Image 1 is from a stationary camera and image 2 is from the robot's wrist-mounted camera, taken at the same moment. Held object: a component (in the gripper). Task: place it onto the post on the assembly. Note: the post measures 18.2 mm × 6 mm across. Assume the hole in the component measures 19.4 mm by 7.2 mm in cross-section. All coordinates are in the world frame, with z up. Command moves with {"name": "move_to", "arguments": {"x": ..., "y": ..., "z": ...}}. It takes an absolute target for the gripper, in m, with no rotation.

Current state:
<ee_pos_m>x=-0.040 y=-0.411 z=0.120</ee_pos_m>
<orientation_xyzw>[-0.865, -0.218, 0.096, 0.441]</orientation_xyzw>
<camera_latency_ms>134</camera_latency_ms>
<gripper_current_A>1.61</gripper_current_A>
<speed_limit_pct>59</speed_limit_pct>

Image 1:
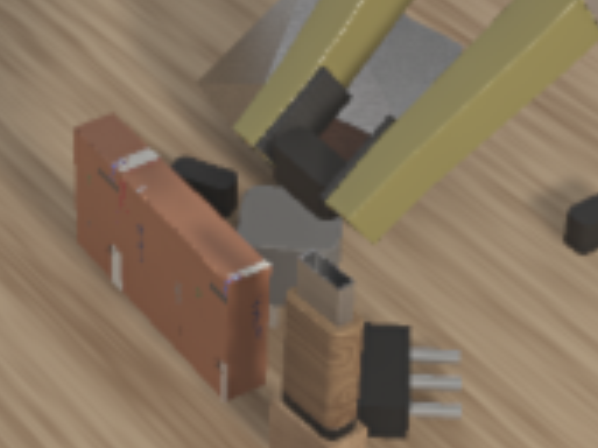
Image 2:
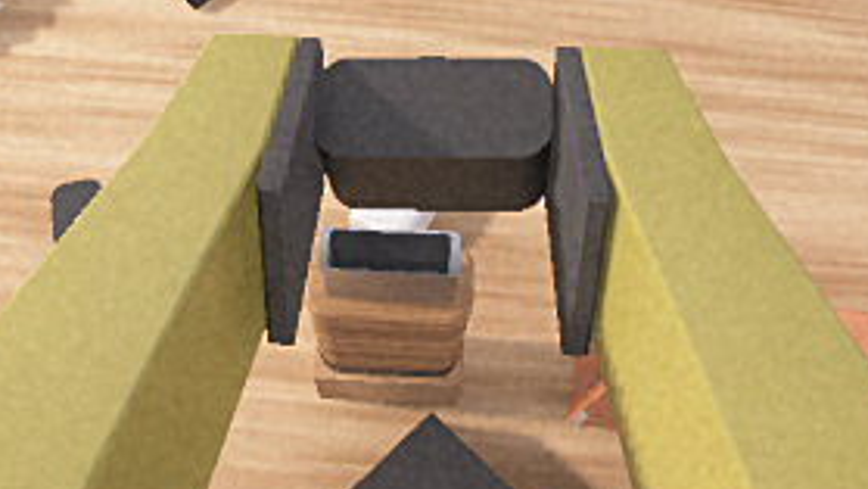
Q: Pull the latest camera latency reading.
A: 134 ms
